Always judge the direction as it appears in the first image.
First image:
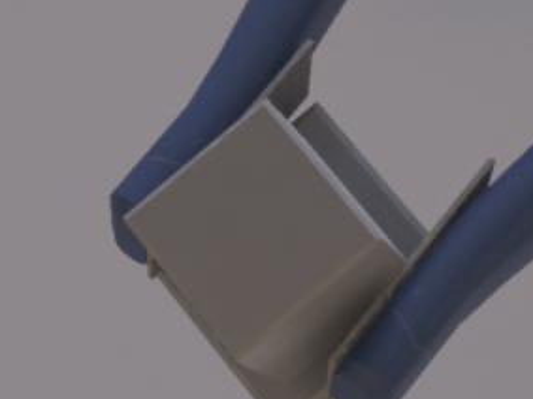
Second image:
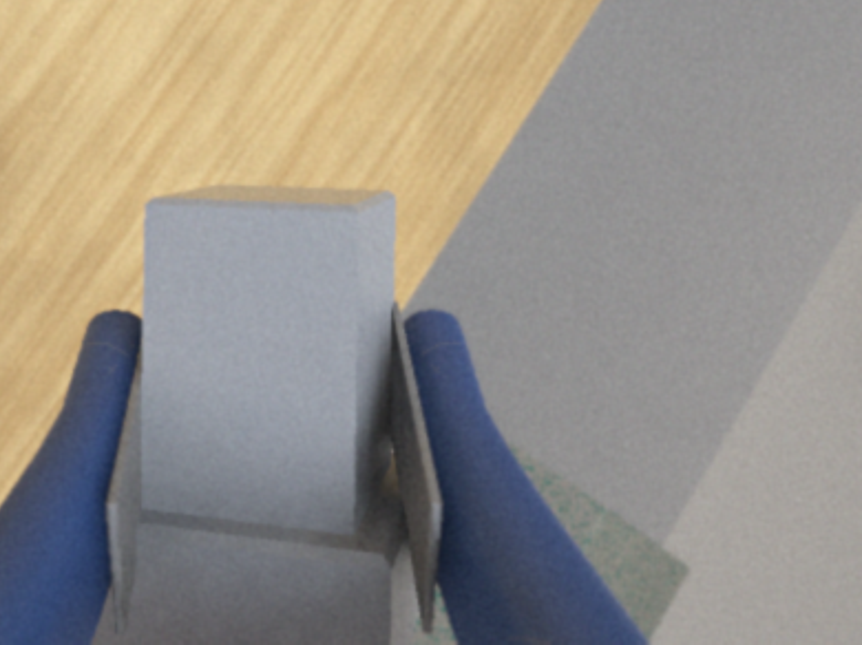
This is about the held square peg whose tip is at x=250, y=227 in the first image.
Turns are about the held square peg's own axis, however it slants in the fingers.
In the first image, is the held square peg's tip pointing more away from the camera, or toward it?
Toward
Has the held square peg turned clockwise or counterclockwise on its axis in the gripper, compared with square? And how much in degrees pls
16° clockwise
